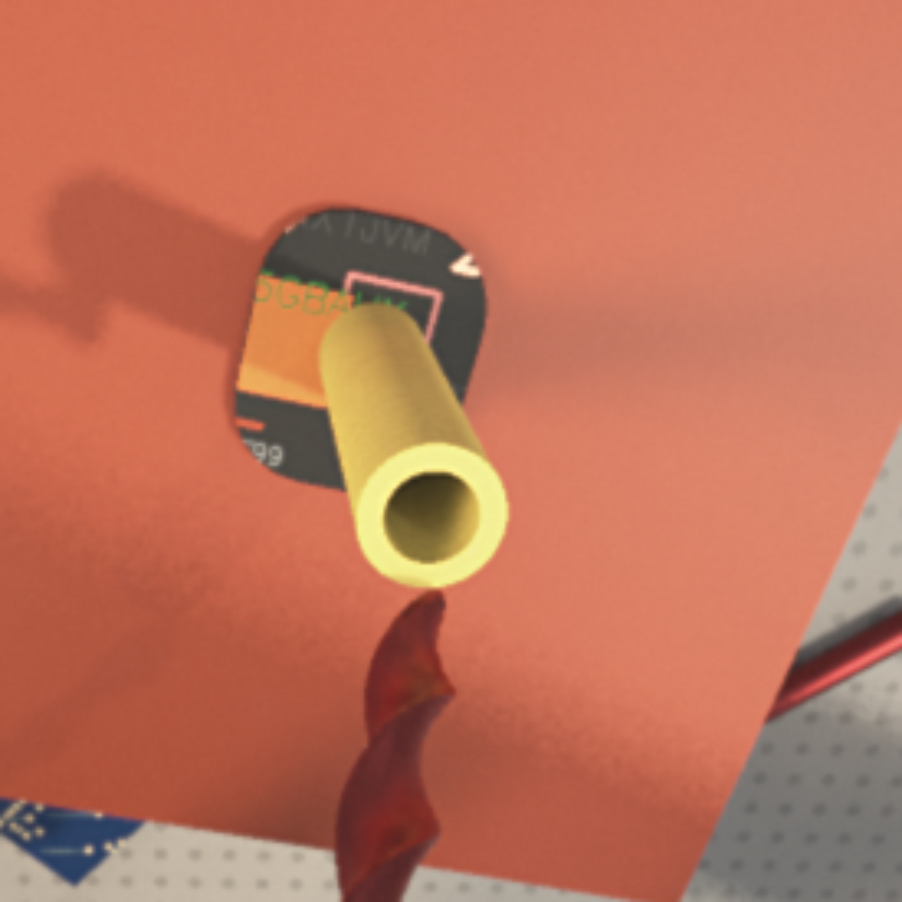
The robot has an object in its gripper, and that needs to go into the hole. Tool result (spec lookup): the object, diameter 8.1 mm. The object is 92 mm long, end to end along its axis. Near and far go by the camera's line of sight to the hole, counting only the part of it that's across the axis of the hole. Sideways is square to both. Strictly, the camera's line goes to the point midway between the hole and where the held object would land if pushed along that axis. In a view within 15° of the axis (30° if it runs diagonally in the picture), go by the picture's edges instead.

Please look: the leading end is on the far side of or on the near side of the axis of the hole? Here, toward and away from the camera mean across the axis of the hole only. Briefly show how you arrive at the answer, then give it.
Leading end at x=421, y=624, hole at x=431, y=517
Gap along the axis ≈ 0.9 mm
Pushed straight in, it lands at x=420, y=620
Its miss has a component of 92.8 px to the far side
Scale that way ≈ 9.77 px/mm
Offset = 92.8 / 9.77 = 9.5 mm
So: far side
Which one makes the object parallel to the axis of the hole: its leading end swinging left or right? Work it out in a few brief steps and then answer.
Leading end at x=421, y=624
30 mm back along its center line: x=391, y=807
If it were straight, that would be at x=470, y=791
The difference has a component of 80.4 px left
At about 13.13 px/mm, that's 80.4 / 13.13 = 6.1 mm
Its rear end leans asin(6.1 / 30) = 12° that way, so its leading end points right
So: left
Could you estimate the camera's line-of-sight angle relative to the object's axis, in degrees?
28
